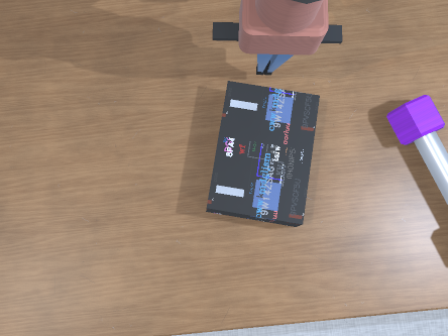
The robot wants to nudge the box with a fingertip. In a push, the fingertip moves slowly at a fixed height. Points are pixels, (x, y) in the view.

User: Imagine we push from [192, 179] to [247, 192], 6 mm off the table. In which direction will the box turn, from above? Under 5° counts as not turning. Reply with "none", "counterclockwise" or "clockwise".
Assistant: counterclockwise
